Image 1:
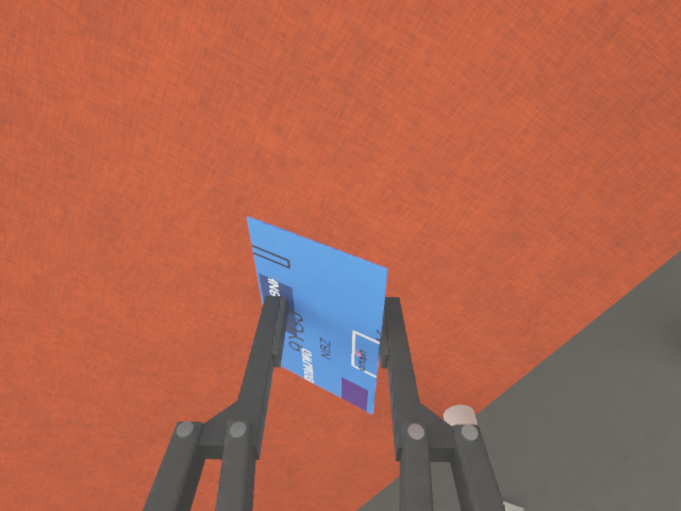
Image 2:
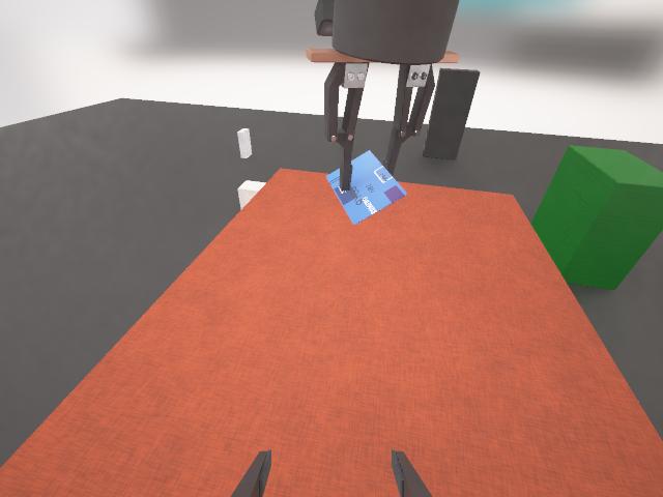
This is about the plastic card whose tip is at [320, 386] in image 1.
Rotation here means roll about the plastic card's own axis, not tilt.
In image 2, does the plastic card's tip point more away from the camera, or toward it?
Toward

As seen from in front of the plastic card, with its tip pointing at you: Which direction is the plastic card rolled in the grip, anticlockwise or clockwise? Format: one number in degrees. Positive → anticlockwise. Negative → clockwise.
29.5

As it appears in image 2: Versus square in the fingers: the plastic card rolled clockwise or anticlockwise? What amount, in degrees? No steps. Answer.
29.5° anticlockwise

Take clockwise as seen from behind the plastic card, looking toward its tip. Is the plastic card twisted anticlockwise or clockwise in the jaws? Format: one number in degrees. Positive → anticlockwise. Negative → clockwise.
-29.5
